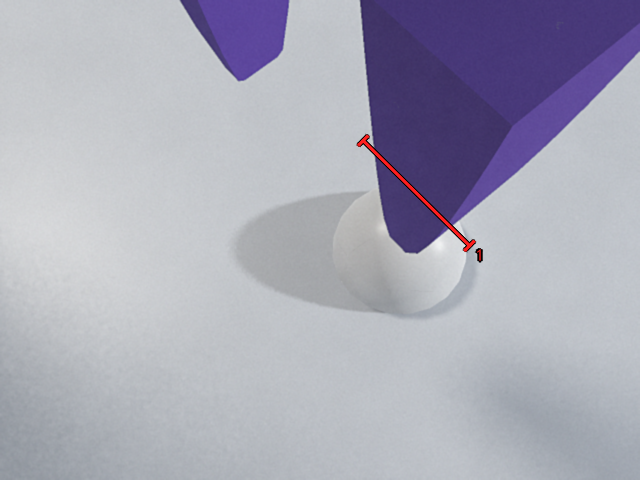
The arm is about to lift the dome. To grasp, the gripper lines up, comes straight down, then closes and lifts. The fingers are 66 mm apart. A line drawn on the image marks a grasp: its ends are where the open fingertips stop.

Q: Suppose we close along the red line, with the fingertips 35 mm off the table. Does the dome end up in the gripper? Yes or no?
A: No
